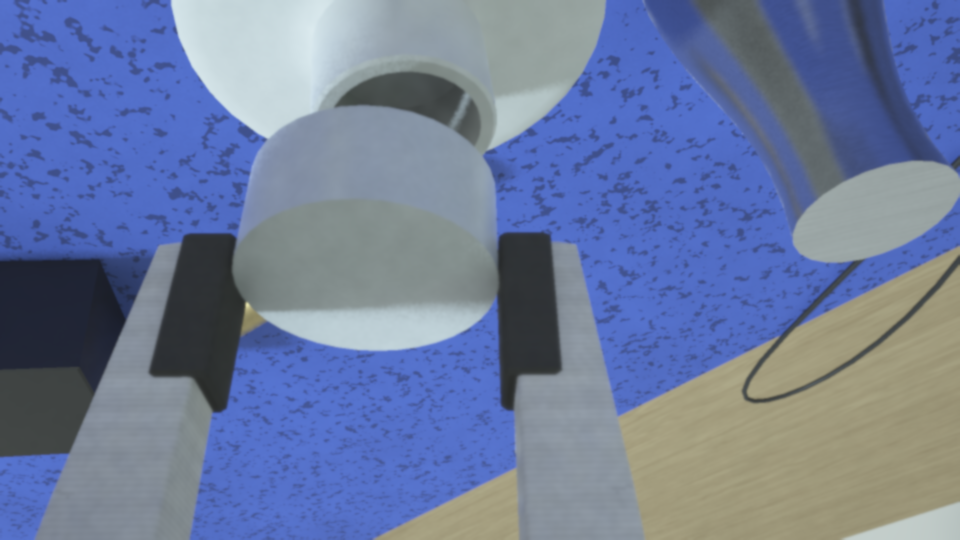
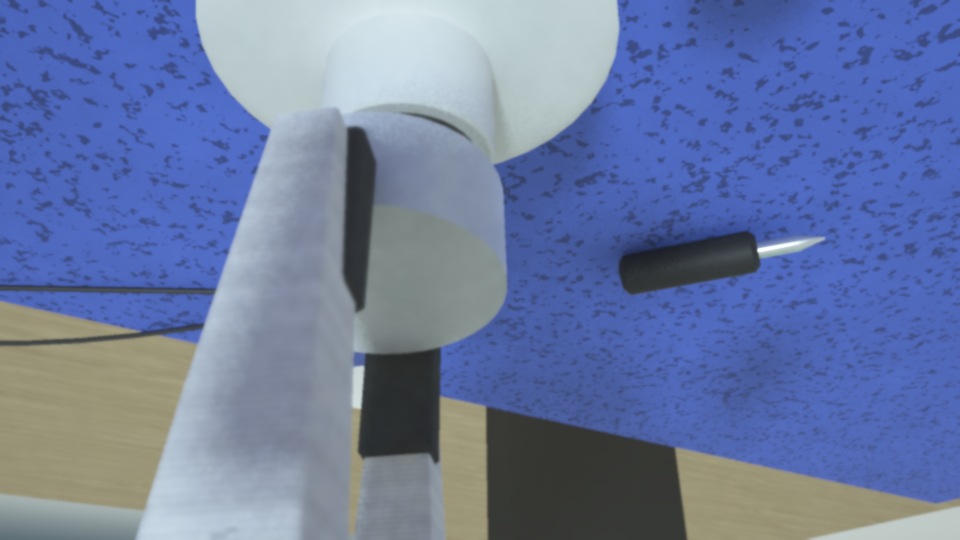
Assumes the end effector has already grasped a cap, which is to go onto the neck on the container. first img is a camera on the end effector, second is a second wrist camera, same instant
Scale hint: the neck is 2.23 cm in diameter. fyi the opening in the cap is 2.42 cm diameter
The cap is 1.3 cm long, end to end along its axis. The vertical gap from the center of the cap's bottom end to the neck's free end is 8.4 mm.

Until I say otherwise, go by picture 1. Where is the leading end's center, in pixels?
[375, 194]

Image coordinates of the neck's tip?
[405, 130]

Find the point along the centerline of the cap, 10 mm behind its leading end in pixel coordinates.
[369, 264]

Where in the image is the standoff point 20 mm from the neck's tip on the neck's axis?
[416, 266]

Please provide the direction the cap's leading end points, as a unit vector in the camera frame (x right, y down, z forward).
[-0.02, -0.81, 0.58]

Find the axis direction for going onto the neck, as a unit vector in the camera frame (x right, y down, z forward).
[-0.11, -0.82, 0.56]

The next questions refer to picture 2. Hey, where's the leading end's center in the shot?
[383, 198]

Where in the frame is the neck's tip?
[405, 161]

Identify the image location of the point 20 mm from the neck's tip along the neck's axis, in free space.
[399, 302]

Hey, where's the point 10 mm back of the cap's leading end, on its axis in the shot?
[378, 268]

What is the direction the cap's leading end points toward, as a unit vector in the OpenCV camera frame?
[-0.02, -0.81, 0.58]

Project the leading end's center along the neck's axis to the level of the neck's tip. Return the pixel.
[387, 141]

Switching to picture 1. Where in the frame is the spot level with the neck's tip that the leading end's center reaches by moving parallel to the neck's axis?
[372, 140]

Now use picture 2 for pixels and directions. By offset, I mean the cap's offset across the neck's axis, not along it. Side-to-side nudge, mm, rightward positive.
2.4 mm

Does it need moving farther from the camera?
Yes.

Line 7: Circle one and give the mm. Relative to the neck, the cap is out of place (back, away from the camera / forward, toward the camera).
Forward, toward the camera, 3.6 mm

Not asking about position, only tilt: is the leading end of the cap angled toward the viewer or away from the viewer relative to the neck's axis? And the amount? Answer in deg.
Away, 5.7°

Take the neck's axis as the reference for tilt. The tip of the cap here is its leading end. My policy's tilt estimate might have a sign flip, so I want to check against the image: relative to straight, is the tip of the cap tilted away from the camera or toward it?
The tip is tilted away from the camera.
